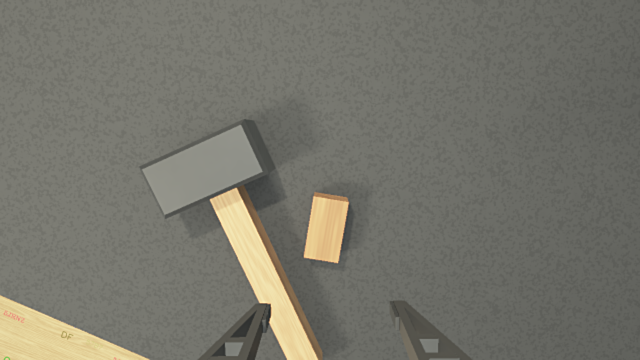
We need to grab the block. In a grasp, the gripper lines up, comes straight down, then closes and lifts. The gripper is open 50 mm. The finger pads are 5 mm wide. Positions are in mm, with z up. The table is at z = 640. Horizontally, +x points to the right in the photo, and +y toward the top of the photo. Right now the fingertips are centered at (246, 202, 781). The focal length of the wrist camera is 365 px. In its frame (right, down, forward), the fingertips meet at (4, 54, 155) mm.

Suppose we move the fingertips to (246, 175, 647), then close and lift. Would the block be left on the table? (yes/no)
yes

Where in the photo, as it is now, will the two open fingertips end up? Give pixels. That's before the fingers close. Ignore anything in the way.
(296, 260) and (358, 258)

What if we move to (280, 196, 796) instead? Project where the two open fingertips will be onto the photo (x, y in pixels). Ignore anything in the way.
(353, 343) and (483, 340)

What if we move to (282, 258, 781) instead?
(358, 180) and (483, 177)

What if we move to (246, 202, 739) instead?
(282, 271) and (375, 269)

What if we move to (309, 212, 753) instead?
(406, 263) and (508, 261)
